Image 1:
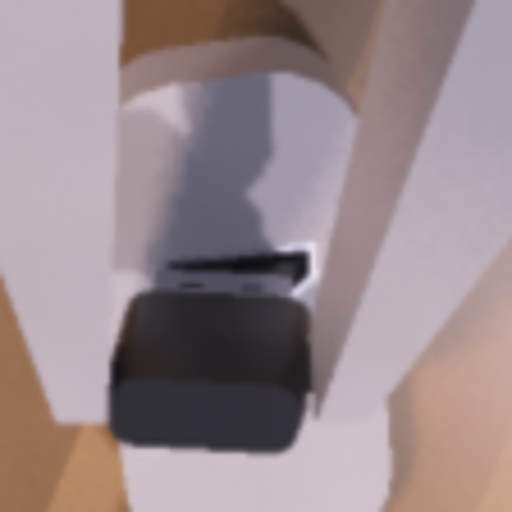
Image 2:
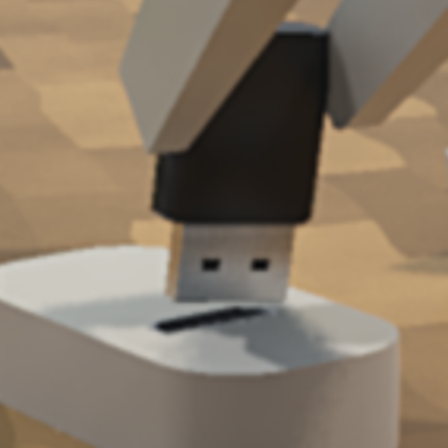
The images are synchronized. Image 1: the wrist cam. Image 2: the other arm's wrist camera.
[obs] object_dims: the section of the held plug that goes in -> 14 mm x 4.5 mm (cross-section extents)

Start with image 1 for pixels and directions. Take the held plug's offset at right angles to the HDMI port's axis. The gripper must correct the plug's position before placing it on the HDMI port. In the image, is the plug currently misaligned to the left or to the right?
To the left
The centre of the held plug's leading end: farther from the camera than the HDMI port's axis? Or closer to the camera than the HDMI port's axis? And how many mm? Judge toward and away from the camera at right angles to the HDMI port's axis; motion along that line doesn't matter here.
0 mm
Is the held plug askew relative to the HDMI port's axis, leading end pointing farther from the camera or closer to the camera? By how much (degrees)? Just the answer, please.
farther, 3.5°
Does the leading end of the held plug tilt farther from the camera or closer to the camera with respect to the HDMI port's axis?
farther
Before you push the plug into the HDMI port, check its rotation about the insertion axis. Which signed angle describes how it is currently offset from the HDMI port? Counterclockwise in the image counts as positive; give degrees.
-7.9°
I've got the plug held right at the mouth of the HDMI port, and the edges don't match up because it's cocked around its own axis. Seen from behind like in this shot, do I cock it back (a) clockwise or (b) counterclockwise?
b
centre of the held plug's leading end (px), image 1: (223, 292)
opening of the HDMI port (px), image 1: (242, 277)
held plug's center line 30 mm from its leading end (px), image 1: (203, 415)
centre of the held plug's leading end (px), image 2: (221, 297)
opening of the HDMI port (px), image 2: (208, 318)
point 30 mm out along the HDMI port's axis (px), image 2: (204, 49)
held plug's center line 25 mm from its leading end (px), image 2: (248, 74)
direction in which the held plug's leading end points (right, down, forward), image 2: [-0.10, 0.95, 0.31]
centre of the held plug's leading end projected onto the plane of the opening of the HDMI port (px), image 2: (222, 314)
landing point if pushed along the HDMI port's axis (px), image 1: (222, 284)
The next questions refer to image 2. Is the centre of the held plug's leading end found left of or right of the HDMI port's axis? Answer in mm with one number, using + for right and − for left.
2
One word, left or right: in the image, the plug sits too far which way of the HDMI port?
right
